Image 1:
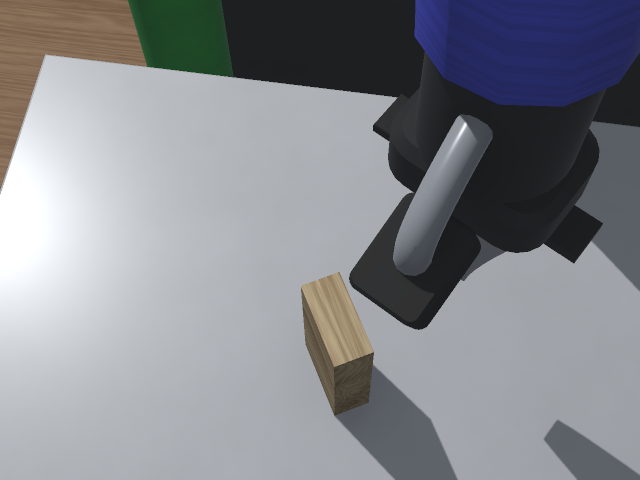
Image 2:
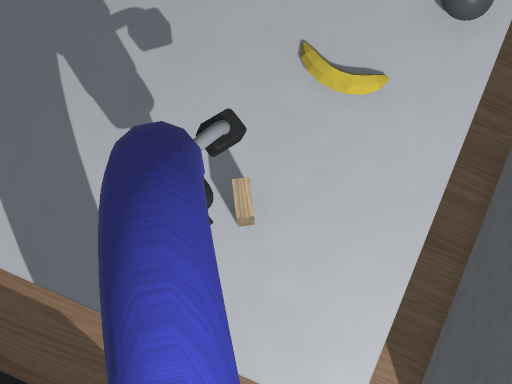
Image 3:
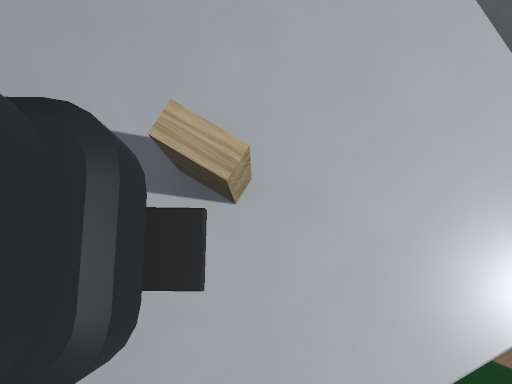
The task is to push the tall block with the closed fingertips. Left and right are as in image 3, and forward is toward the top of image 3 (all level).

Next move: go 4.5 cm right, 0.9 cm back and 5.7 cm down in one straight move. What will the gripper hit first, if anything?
Nothing
